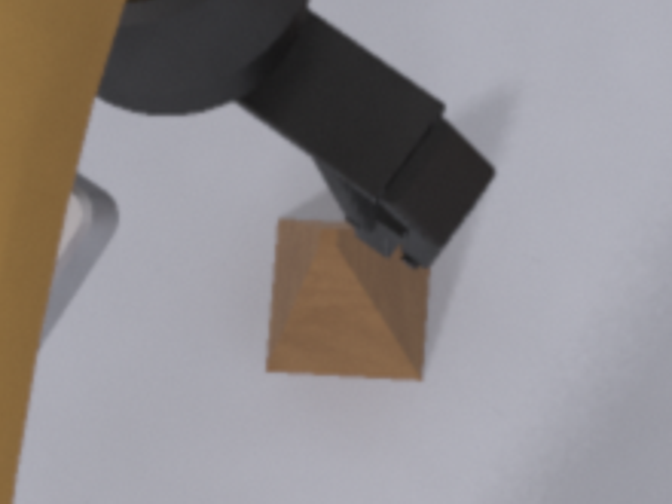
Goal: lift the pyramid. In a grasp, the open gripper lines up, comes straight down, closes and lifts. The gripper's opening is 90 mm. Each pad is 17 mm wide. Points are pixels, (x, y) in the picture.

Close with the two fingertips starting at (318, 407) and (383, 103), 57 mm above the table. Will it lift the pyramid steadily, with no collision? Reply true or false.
true
